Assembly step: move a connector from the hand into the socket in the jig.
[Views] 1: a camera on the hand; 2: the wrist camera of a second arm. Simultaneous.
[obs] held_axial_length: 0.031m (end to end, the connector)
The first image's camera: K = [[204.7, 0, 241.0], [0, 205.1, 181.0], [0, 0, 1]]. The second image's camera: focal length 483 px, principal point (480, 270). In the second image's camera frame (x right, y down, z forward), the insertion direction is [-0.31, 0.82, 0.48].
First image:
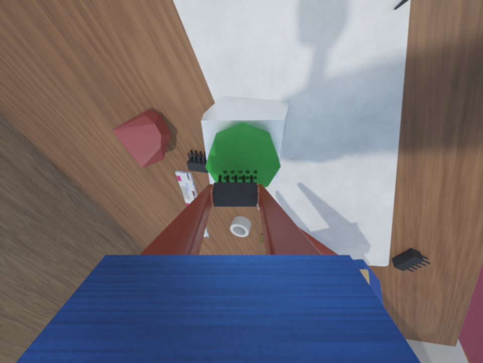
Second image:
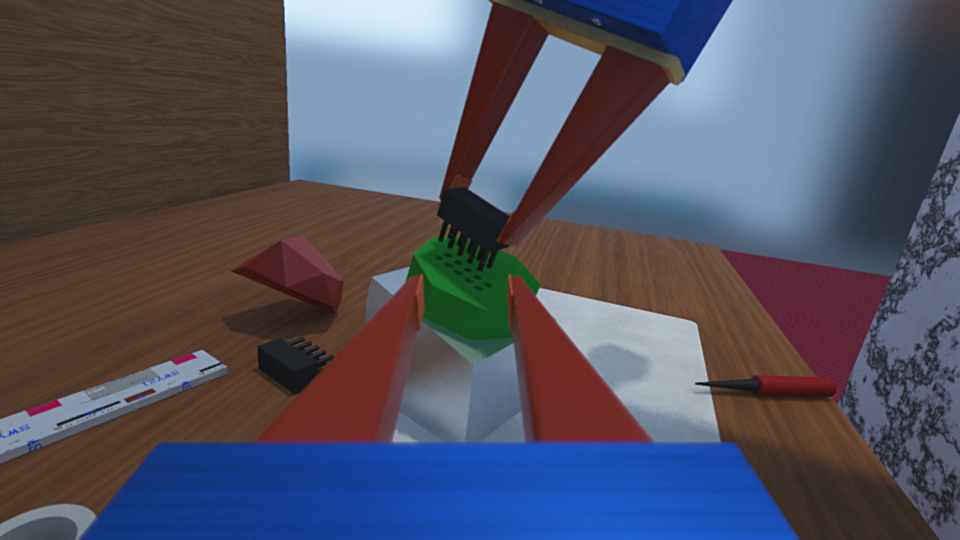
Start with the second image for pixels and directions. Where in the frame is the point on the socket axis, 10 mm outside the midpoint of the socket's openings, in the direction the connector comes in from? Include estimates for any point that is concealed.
(468, 256)
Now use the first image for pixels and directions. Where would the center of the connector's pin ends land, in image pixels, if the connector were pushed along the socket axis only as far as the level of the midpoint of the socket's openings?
(236, 174)
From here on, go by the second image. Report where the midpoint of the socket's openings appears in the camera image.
(463, 270)
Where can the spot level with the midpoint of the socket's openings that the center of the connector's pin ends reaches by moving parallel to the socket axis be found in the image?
(459, 266)
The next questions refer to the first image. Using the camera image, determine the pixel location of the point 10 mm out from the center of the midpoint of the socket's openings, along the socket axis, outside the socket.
(240, 181)
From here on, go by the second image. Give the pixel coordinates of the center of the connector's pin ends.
(464, 253)
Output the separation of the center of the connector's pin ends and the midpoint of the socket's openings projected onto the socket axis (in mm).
8.7 mm
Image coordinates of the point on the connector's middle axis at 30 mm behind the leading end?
(480, 206)
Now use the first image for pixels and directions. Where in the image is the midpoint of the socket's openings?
(240, 175)
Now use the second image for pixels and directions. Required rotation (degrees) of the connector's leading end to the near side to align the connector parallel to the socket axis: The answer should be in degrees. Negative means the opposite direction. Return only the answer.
0
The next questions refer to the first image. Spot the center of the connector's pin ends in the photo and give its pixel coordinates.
(235, 179)
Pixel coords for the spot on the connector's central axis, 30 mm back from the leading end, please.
(235, 199)
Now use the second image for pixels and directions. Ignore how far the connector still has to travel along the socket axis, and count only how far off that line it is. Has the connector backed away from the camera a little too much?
Yes
